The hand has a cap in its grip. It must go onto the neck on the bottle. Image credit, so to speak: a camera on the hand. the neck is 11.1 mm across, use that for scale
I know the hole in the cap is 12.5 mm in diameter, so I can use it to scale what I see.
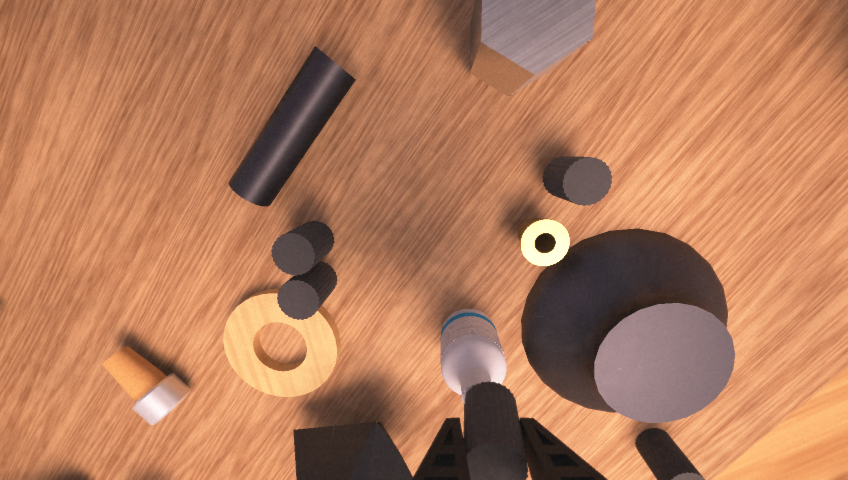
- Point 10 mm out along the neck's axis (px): (481, 419)
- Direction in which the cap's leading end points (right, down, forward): [0.13, -0.24, 0.96]
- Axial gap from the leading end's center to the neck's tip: 6 mm
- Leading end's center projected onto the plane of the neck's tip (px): (487, 391)

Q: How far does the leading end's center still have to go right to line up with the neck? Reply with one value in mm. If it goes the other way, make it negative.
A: -4

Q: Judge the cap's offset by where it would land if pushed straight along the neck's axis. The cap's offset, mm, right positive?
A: 4 mm
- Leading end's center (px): (490, 403)
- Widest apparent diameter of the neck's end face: 33 px
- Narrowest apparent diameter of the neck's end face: 28 px

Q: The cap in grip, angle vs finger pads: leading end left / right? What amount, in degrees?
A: Right, 7.5 degrees
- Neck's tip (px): (478, 398)
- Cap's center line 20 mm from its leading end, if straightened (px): (500, 455)
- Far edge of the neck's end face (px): (480, 412)
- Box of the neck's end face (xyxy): [461, 384, 494, 412]

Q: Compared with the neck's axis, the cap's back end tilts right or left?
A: Left
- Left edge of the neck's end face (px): (462, 400)
